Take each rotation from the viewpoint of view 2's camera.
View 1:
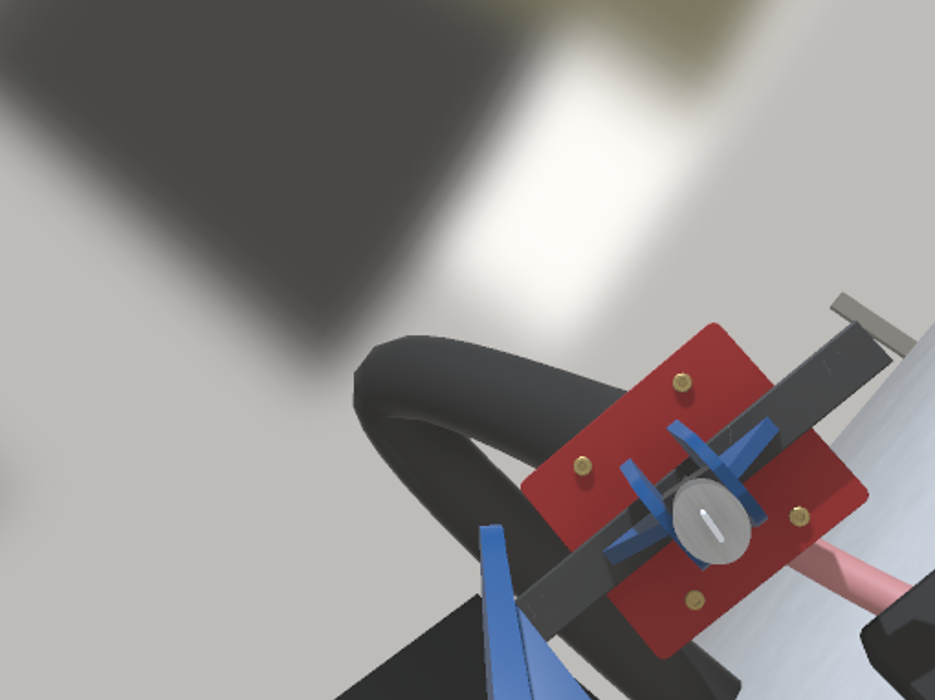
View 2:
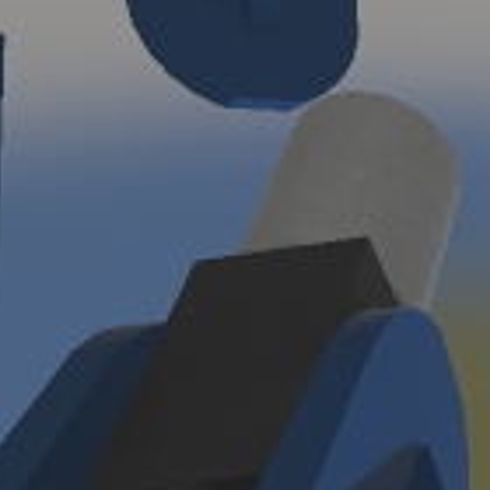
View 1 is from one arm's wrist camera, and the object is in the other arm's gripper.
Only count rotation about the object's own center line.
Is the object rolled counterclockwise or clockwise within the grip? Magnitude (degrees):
Counterclockwise, 5 degrees
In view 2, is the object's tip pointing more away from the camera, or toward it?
Away
